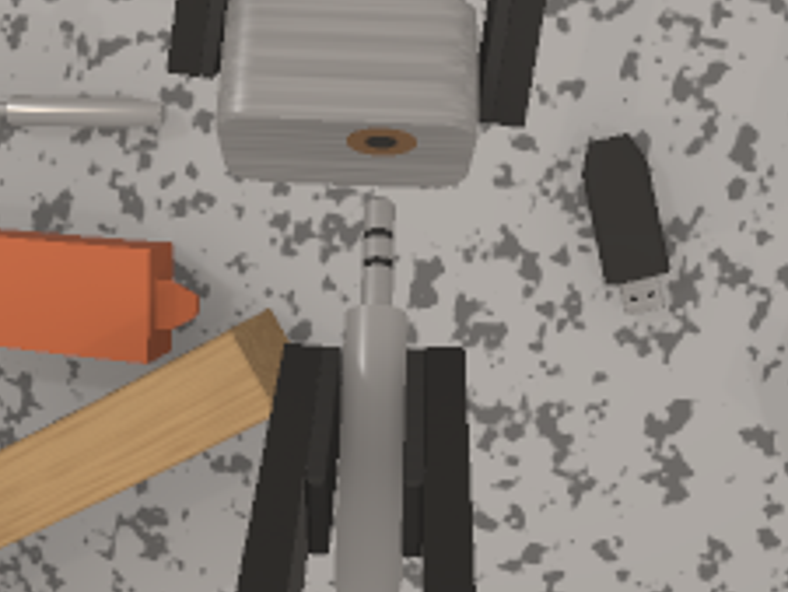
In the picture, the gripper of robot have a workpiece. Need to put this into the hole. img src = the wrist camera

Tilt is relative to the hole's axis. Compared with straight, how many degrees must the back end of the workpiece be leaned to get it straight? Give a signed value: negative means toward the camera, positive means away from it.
+8°
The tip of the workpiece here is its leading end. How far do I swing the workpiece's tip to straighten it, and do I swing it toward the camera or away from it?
8°, toward the camera
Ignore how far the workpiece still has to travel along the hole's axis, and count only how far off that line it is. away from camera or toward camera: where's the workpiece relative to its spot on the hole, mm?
toward camera, 2.3 mm
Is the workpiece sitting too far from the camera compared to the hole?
No
